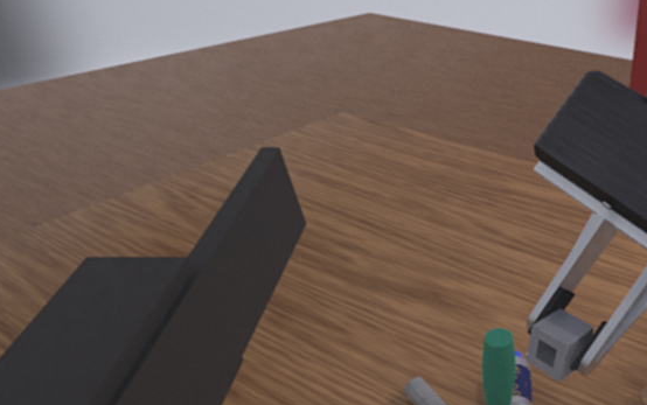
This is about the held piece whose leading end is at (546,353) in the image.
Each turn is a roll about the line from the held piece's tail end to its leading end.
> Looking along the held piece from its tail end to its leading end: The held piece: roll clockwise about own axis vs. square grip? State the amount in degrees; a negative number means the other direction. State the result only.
12

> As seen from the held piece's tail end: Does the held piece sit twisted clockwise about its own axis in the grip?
yes

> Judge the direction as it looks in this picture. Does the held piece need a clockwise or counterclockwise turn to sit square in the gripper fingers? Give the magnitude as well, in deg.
clockwise, 12°
